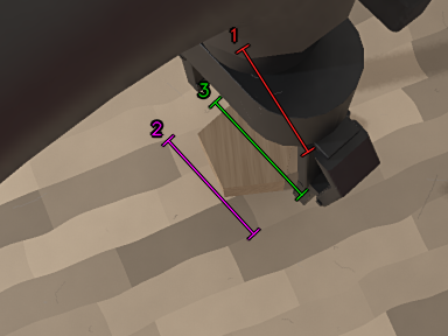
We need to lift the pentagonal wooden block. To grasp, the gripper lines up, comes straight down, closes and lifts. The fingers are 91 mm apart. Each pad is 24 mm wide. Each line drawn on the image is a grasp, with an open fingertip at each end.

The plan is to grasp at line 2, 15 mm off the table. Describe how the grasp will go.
It slips out as the fingers close.
